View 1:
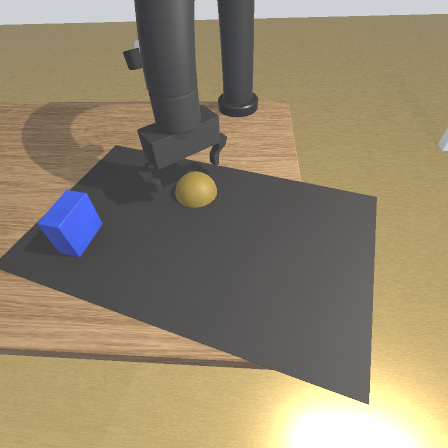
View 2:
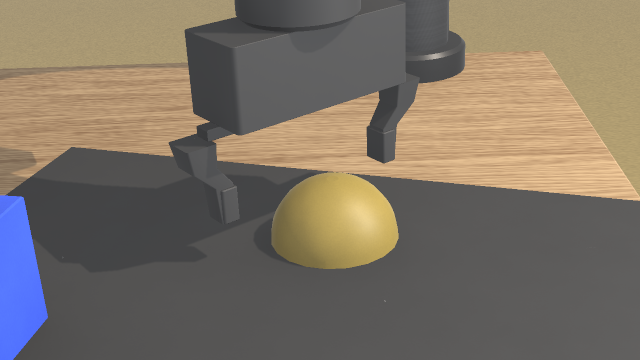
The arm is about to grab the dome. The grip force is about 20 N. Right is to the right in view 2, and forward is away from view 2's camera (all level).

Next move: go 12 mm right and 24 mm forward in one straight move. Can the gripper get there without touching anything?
Yes.
